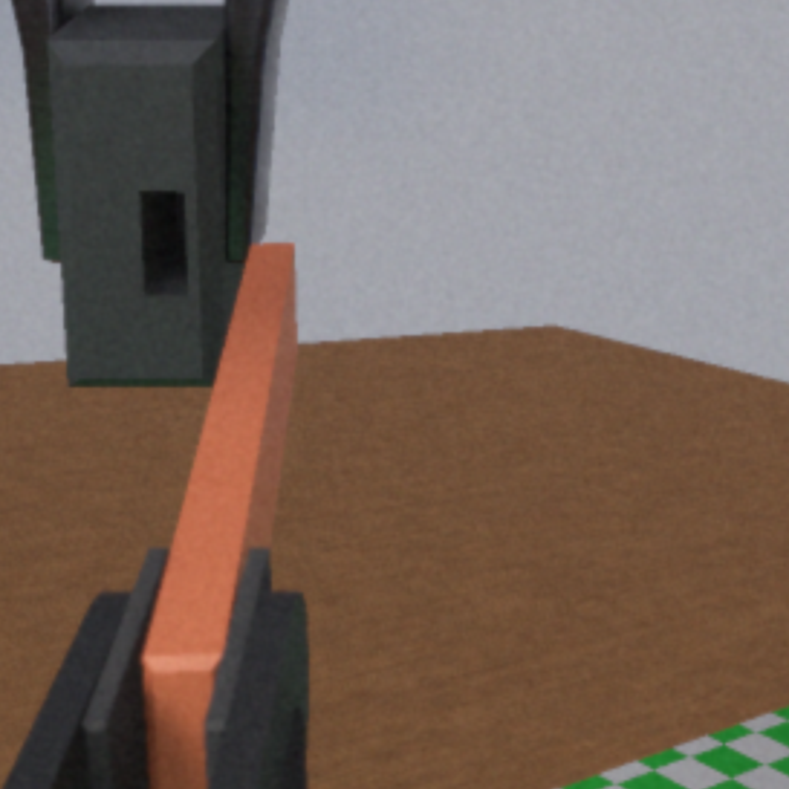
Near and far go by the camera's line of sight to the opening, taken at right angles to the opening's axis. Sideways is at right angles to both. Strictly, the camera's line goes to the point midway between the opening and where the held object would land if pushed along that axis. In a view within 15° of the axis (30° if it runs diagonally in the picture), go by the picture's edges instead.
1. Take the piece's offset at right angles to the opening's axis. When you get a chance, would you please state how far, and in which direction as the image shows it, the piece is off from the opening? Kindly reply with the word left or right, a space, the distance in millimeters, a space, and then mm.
right 14 mm

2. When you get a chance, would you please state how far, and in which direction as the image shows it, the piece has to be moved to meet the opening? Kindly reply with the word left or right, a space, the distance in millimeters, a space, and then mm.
left 14 mm

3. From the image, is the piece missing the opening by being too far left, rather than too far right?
No

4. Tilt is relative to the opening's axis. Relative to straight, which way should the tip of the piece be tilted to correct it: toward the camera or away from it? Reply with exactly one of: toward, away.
toward

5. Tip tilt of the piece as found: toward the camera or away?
As found, the tip is tilted 3° away from the camera.

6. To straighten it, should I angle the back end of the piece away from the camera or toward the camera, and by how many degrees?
Away from the camera, 3 degrees

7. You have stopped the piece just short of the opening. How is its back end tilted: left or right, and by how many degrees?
Right, 2°

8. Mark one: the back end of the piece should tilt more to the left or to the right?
left
